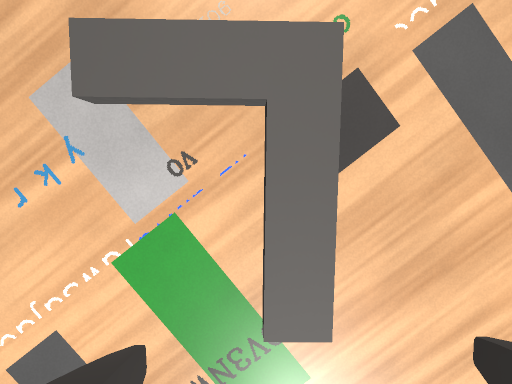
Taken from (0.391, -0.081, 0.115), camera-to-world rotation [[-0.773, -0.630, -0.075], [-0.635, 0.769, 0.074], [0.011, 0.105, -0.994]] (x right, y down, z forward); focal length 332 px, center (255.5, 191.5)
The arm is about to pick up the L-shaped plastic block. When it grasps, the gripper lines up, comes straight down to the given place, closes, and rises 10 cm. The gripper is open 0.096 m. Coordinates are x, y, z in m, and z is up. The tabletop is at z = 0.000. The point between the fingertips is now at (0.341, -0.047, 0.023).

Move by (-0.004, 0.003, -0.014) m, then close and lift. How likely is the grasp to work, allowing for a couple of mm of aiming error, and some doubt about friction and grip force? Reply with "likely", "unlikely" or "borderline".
borderline
